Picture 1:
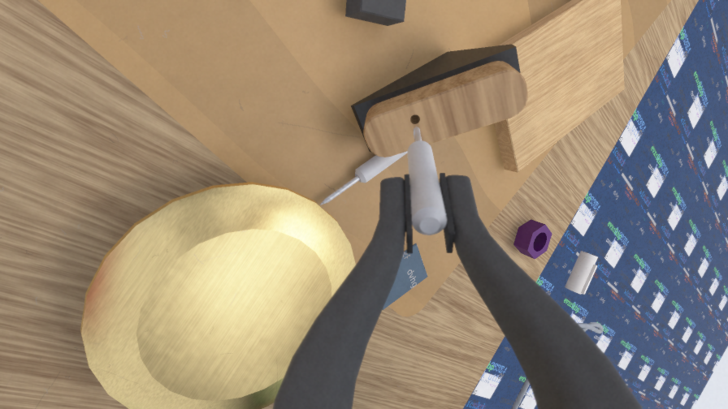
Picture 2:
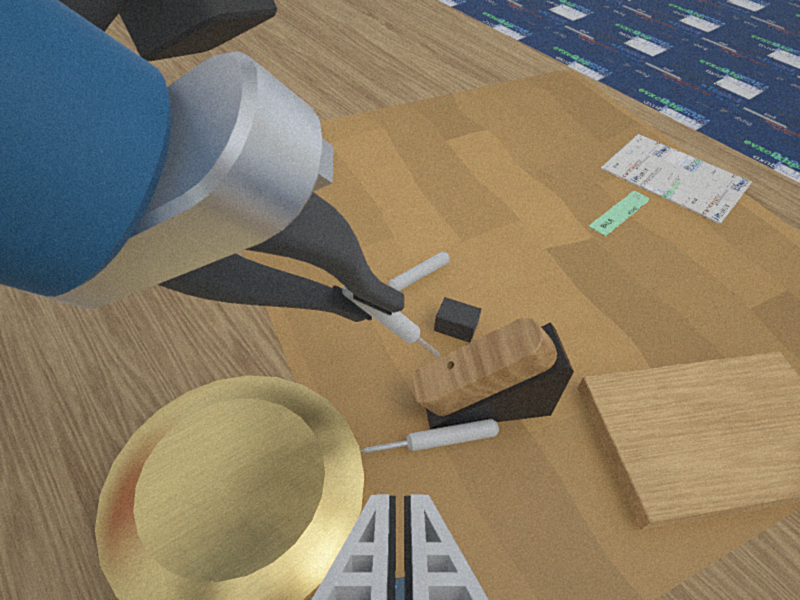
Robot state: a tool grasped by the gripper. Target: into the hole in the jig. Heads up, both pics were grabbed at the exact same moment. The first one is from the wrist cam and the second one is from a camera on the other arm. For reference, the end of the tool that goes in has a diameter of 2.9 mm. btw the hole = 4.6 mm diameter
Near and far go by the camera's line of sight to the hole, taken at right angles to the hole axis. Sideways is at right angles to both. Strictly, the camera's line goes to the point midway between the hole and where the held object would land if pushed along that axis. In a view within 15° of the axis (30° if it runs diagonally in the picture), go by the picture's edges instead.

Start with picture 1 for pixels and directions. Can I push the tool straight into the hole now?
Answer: Yes. It's lined up and straight, so slide it straight in.
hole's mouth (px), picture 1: (415, 119)
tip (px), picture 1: (416, 126)
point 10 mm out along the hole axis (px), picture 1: (416, 126)
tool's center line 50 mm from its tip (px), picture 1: (423, 178)
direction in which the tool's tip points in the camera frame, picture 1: [0.07, -0.53, 0.85]
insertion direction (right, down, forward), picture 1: [0.07, -0.53, 0.85]
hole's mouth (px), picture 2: (450, 365)
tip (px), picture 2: (441, 357)
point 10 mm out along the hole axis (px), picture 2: (441, 357)
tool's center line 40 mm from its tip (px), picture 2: (398, 323)
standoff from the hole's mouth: 9.9 mm
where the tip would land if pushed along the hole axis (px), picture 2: (450, 365)
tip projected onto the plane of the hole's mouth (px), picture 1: (415, 119)

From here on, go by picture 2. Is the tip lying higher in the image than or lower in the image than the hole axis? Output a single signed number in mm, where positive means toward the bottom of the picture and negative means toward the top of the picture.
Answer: 0.0
